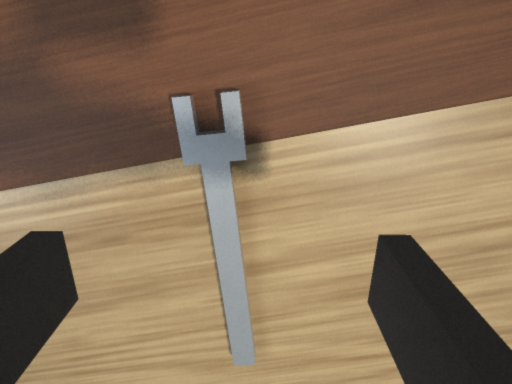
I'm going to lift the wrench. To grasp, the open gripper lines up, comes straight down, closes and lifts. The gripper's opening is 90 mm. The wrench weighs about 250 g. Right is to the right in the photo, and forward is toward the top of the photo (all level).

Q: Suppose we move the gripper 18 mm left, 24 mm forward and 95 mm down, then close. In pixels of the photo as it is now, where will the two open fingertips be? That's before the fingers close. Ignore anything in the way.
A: (122, 125) and (287, 127)

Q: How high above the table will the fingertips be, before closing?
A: 5 mm

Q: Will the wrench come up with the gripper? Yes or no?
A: Yes

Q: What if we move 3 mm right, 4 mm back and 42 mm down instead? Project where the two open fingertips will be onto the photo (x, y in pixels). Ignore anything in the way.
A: (133, 216) and (344, 218)

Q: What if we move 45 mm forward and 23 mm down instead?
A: (82, 100) and (365, 103)
